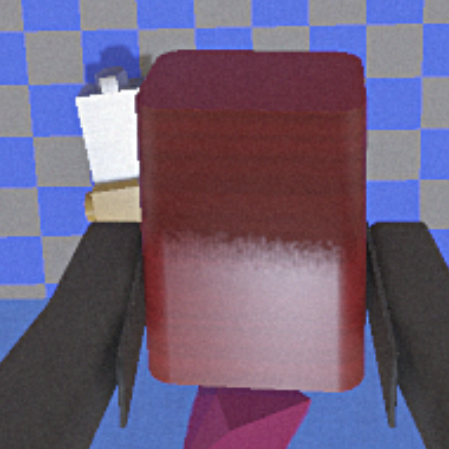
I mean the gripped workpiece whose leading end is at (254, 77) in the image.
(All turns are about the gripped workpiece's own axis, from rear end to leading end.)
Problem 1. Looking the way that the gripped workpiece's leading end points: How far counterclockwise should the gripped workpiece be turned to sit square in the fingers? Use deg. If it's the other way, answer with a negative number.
-5
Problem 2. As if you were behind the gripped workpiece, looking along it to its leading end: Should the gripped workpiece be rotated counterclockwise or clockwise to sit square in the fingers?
clockwise
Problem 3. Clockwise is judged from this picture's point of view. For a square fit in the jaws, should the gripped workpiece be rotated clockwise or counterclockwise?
counterclockwise
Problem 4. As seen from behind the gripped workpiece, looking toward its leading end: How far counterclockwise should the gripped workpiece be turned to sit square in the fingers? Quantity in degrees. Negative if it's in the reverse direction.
-5
